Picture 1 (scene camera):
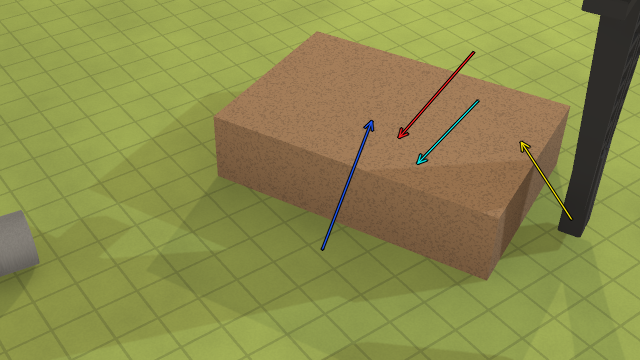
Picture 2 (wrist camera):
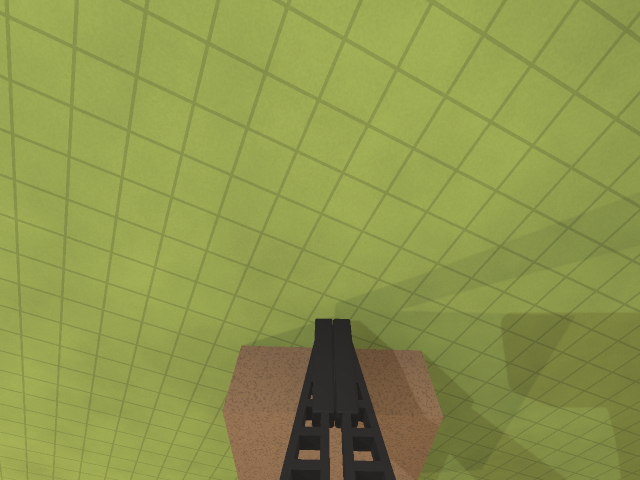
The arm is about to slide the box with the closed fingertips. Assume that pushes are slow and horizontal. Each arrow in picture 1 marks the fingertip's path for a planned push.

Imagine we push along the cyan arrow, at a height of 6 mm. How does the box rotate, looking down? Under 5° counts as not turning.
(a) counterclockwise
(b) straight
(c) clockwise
c
